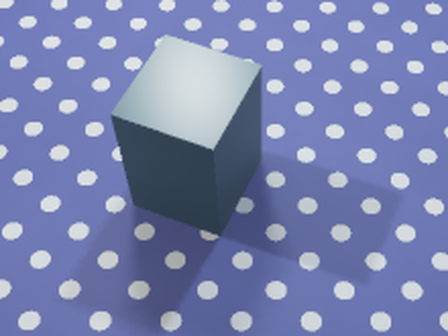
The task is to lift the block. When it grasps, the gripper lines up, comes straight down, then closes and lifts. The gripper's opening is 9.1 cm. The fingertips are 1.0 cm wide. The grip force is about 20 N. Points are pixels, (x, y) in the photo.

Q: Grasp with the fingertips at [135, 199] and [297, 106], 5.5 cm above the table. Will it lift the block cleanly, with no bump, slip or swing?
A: No
